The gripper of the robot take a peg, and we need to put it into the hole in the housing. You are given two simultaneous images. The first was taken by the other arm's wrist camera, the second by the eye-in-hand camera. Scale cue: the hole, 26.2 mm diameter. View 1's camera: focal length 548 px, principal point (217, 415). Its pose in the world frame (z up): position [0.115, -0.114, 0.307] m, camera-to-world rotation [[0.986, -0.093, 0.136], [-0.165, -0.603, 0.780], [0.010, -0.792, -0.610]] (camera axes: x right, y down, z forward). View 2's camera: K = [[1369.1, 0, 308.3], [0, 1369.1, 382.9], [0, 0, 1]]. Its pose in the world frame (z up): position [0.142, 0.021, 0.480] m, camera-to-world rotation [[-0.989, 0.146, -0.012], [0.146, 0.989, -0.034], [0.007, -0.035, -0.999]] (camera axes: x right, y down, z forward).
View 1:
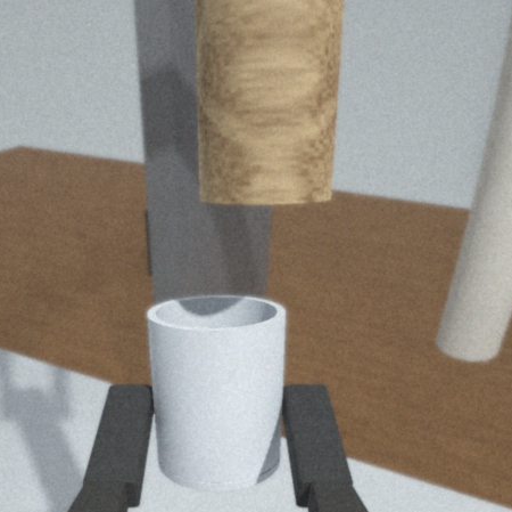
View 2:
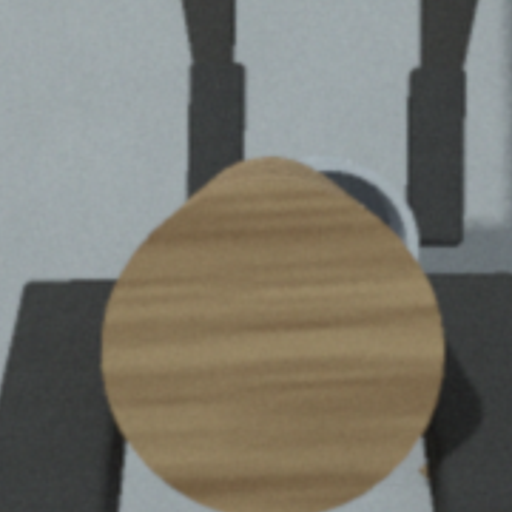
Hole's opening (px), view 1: (216, 311)
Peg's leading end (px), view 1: (265, 199)
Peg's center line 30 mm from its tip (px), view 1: (268, 9)
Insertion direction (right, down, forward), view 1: [0.02, 0.90, 0.43]
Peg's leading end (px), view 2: (271, 241)
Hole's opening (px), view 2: (329, 250)
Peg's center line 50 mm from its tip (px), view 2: (271, 276)
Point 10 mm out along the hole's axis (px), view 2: (332, 255)
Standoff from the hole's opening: 22.4 mm
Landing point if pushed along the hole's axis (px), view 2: (270, 231)
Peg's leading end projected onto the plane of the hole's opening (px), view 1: (262, 313)

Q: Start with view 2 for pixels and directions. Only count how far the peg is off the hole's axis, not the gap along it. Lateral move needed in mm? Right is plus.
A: 9.7 mm

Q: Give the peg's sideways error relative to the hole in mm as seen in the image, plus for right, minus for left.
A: -9.7 mm

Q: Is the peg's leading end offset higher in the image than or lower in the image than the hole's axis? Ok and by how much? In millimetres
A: Higher, 3.2 mm

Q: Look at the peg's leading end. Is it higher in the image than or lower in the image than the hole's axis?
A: Higher
